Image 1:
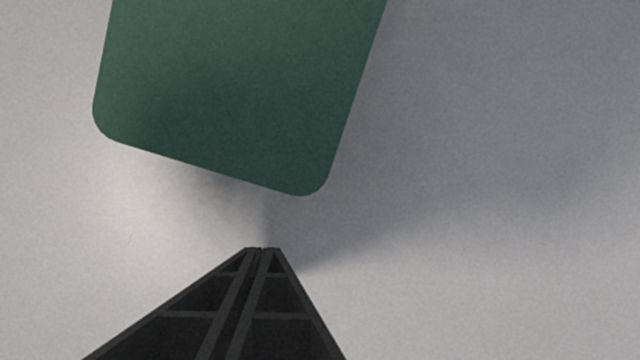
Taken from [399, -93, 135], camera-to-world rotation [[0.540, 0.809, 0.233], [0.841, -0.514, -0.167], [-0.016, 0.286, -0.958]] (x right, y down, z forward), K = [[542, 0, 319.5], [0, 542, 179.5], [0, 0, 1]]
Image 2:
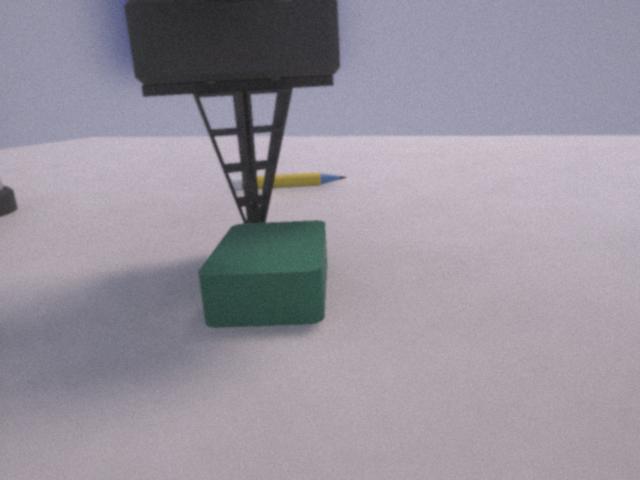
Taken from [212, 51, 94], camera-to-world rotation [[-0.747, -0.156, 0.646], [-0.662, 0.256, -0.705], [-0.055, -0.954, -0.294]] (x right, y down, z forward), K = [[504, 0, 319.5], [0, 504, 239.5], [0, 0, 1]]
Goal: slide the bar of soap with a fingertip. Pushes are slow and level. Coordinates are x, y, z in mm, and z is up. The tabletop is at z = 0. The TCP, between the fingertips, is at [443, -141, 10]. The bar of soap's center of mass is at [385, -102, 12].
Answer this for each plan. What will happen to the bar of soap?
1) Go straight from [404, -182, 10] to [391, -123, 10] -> It slides along with almost no turn.
